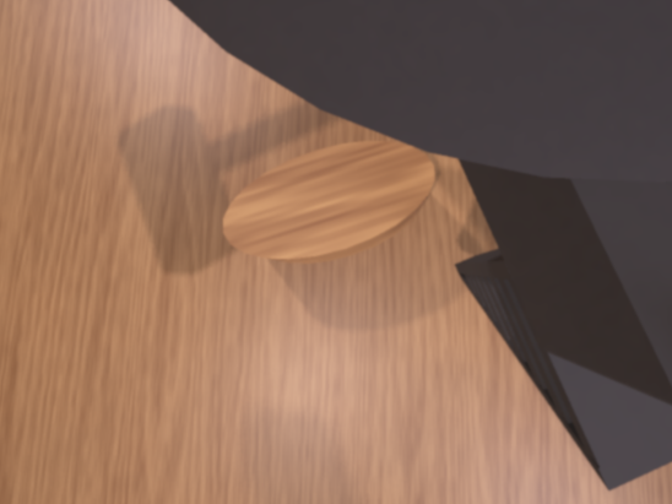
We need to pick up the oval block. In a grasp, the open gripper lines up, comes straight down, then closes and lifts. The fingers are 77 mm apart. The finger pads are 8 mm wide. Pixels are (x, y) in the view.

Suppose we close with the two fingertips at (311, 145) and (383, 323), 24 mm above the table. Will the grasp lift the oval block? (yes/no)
yes
